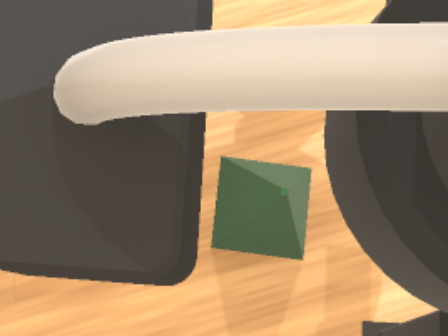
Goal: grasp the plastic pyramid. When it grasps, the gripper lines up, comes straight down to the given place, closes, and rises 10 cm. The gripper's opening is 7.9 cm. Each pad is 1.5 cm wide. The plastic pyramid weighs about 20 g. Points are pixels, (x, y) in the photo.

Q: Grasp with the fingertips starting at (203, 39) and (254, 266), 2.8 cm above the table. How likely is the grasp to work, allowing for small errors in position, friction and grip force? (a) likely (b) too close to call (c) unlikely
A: b
